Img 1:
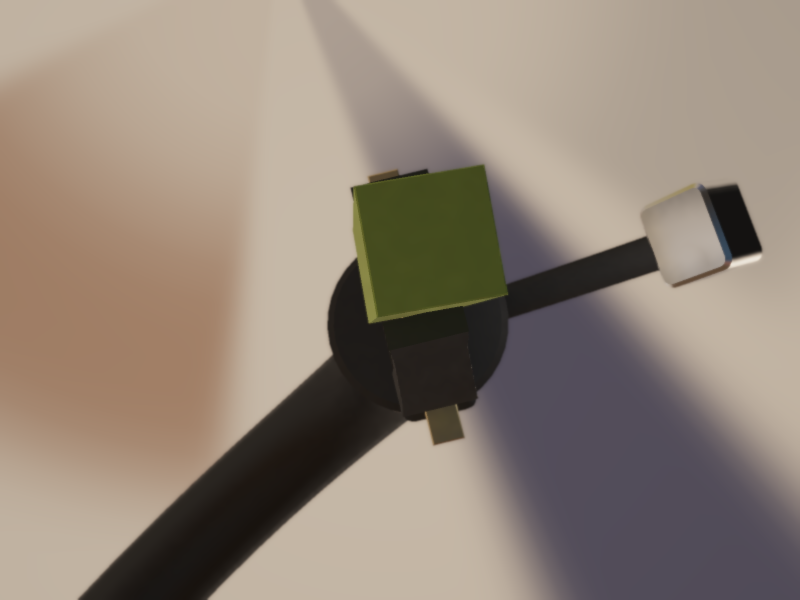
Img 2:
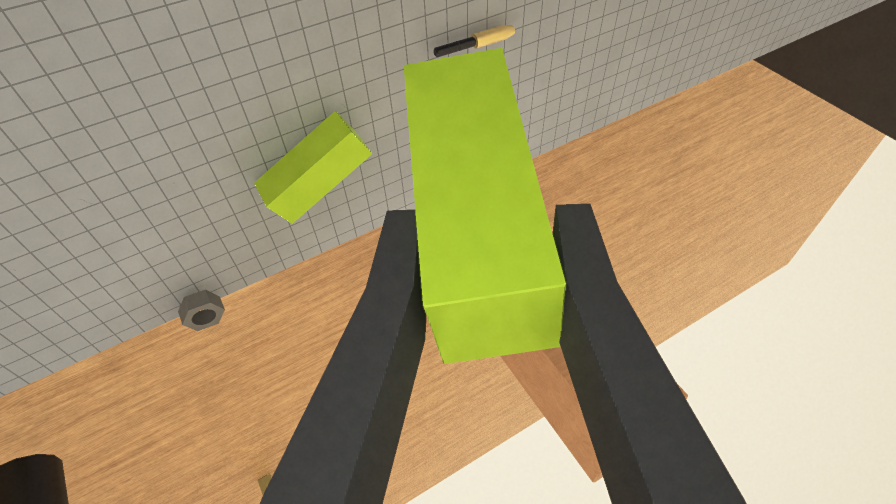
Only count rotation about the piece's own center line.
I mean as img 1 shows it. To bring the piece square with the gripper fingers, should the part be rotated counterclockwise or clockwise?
Counterclockwise
